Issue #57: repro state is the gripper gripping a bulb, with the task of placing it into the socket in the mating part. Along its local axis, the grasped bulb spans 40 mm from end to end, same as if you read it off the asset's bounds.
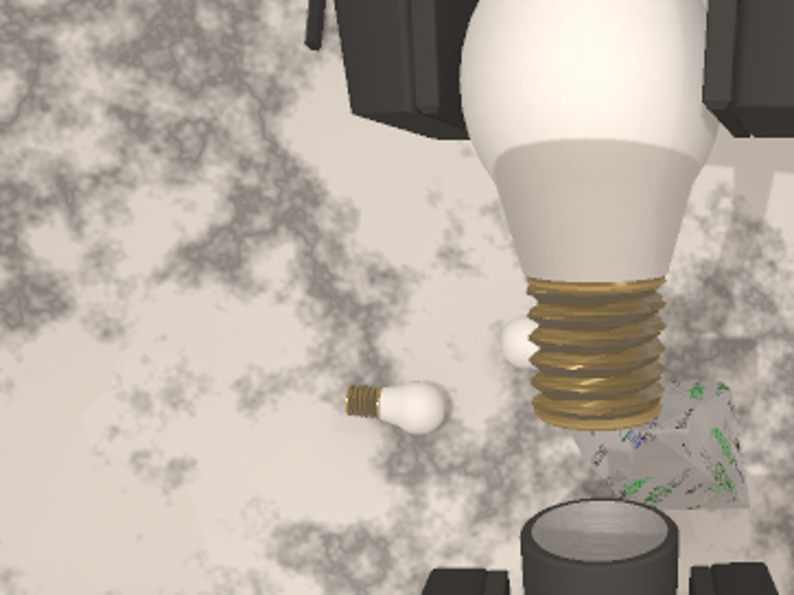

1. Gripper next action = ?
It's lined up and straight, so slide it straight in.
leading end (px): (598, 411)
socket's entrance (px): (599, 528)
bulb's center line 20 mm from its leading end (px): (594, 204)
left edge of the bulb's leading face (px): (533, 412)
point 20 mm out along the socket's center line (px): (597, 351)
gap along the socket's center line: 13.7 mm
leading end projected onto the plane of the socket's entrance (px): (599, 528)
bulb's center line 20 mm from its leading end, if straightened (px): (594, 204)
